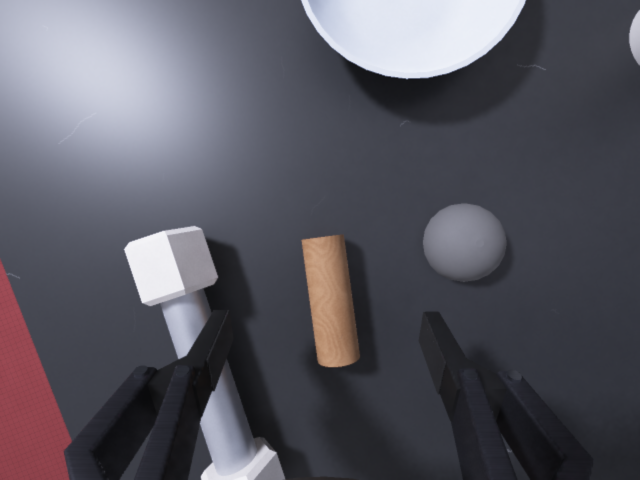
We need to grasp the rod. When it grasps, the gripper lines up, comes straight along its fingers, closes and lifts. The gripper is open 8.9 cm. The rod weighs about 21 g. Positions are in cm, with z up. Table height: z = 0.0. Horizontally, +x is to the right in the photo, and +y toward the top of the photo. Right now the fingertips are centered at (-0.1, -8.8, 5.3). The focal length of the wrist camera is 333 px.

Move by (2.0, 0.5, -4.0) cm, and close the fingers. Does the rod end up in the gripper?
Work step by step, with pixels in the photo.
Open fingertips: (284, 298) and (435, 300)
Their height above the table: 1.3 cm
Way in: clear.
The fingers overlap it by 1.7 cm from their tips.
Width at the pads: 2.4 cm
Once gripped, the pads press on it head-on.
Weight: about 21 g
Center of mass: (330, 297)
The pads can hold that.
Answer: Yes

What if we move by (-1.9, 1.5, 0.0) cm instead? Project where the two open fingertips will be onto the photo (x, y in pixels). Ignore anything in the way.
(190, 292) and (378, 294)

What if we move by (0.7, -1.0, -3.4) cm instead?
(259, 325) and (415, 327)

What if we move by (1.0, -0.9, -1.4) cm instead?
(258, 335) and (432, 337)
